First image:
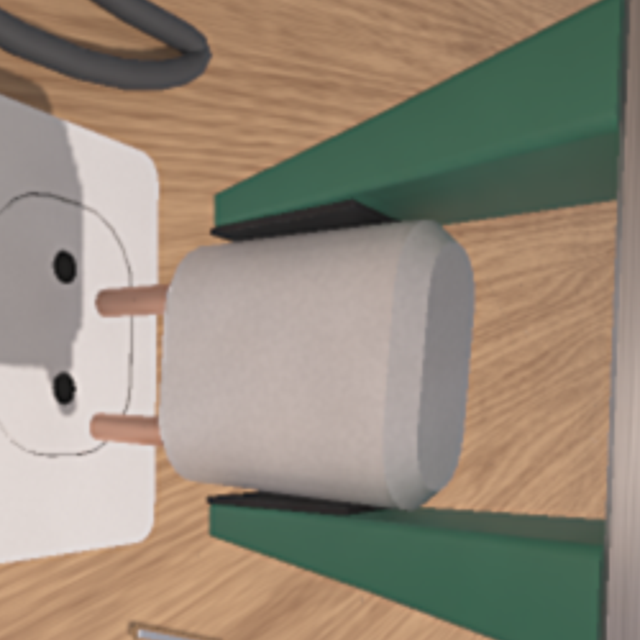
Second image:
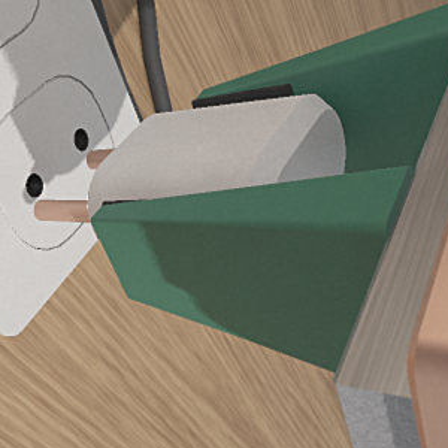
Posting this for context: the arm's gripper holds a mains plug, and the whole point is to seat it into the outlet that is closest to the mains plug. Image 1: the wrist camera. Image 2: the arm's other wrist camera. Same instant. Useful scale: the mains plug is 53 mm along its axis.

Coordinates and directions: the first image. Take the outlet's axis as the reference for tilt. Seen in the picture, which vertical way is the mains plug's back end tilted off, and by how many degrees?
Down, 3°
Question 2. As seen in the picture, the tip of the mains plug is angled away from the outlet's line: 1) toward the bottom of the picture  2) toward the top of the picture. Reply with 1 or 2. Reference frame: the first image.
2
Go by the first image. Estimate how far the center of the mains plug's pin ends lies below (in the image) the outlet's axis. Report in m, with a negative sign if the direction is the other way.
0.006
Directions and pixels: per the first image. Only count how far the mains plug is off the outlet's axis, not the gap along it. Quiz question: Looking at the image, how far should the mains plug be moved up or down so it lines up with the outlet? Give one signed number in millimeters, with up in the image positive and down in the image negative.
+6 mm
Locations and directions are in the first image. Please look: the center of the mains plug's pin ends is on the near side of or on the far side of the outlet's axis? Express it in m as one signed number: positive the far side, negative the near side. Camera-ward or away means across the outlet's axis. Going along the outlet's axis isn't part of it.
0.001
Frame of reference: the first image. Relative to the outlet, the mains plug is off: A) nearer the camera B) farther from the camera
B
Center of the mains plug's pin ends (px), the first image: x=99, y=365
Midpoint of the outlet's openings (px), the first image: x=64, y=328
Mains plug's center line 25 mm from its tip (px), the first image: x=234, y=366
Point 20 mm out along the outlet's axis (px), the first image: x=163, y=316
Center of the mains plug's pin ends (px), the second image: x=66, y=184
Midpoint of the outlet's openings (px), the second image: x=58, y=161
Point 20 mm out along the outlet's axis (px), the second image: x=130, y=154
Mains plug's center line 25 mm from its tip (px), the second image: x=161, y=182
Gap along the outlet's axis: 0.006 m
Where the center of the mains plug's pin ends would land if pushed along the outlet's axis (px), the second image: x=48, y=185
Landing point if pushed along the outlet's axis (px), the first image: x=74, y=366
